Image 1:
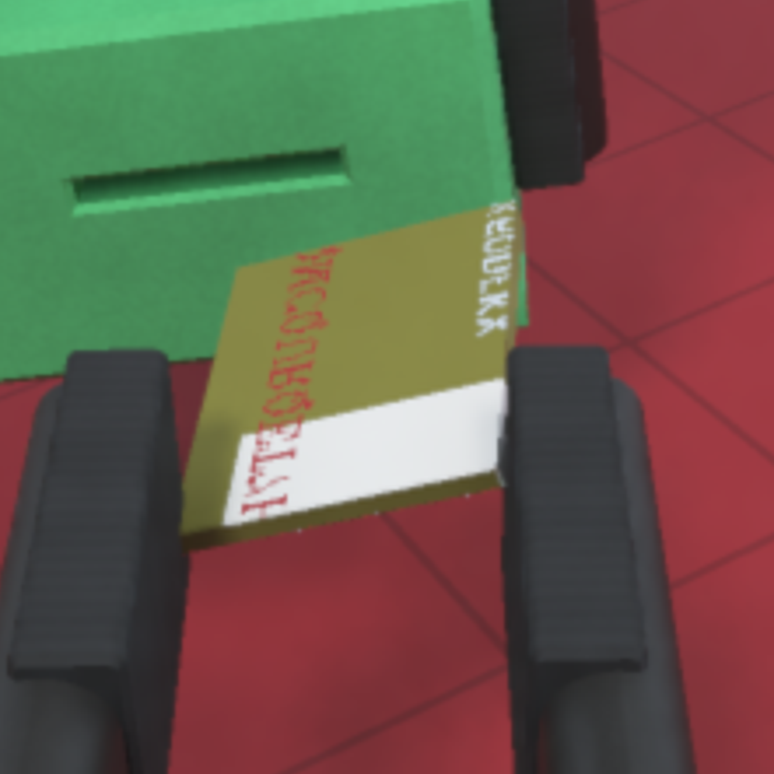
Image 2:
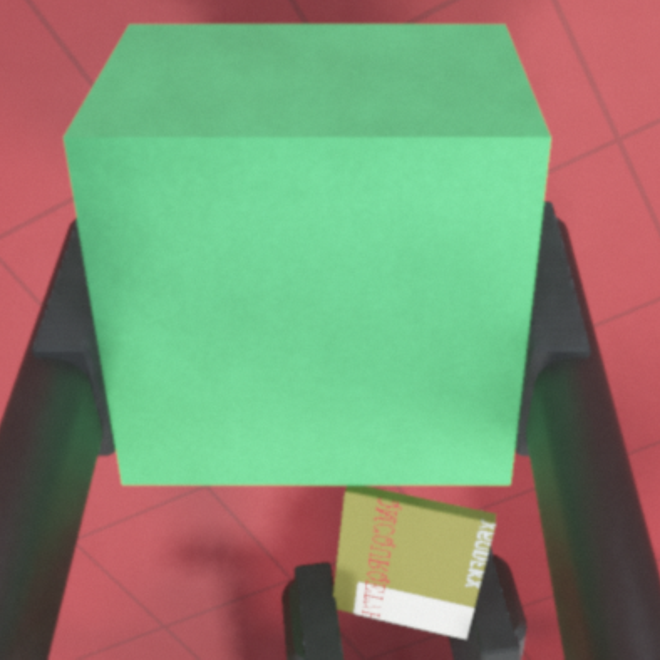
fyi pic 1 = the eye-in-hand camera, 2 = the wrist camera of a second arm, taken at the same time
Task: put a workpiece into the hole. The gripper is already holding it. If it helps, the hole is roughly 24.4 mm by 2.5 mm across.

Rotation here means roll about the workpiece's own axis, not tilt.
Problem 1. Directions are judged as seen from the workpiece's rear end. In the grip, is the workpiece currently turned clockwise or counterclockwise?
counterclockwise
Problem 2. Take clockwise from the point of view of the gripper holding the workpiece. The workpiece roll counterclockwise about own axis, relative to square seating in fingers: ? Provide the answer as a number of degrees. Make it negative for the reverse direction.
19.1
